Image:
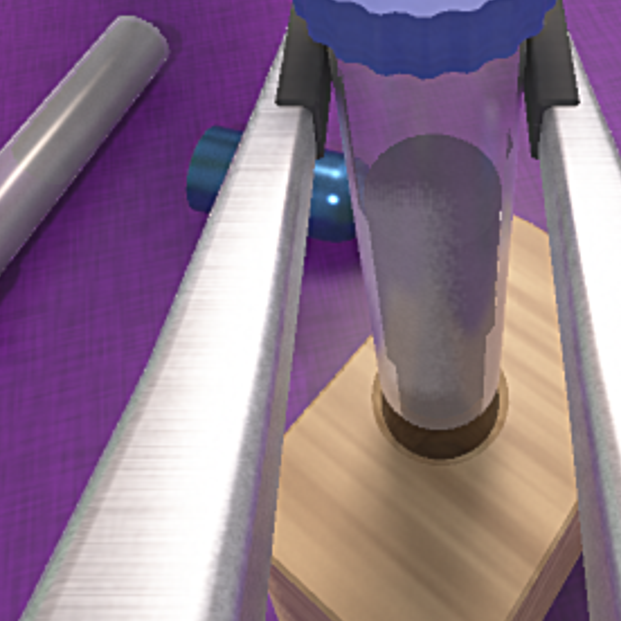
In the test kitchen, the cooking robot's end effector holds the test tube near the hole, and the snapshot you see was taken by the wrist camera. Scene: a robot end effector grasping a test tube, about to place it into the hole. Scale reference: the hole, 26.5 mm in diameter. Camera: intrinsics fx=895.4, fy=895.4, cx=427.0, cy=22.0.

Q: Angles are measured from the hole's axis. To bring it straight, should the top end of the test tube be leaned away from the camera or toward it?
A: Lean it 4 degrees away from the camera.

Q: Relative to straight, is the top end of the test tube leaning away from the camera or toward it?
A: It leans 4 degrees toward the camera.

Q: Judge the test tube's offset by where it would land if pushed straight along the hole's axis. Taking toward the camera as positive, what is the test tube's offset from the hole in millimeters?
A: 1.0 mm
